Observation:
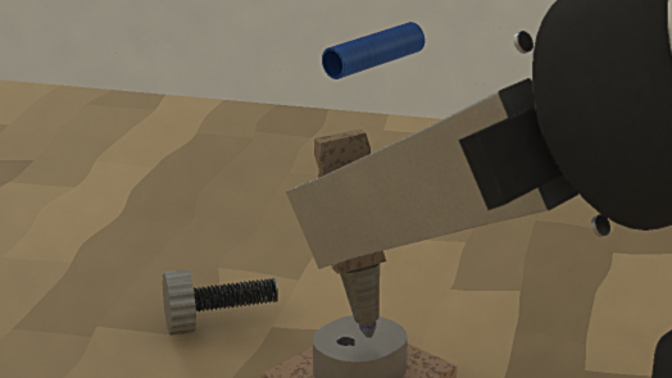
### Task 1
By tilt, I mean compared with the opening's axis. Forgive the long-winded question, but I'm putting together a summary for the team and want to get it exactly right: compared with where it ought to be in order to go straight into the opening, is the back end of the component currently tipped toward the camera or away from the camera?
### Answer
Away

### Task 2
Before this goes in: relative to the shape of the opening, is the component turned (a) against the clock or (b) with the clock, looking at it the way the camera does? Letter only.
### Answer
b

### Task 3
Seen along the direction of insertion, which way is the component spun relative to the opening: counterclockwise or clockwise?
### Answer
It's spun clockwise.

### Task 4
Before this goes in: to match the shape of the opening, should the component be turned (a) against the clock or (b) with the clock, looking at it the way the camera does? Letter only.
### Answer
a

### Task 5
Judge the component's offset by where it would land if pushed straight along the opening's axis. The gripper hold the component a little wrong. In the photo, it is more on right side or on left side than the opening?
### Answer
Right side

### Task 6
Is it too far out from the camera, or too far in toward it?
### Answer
Too far in toward the camera, 3.1 mm.

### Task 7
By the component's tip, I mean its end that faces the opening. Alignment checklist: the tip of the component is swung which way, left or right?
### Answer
right

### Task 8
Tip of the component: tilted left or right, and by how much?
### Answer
Right by 8°
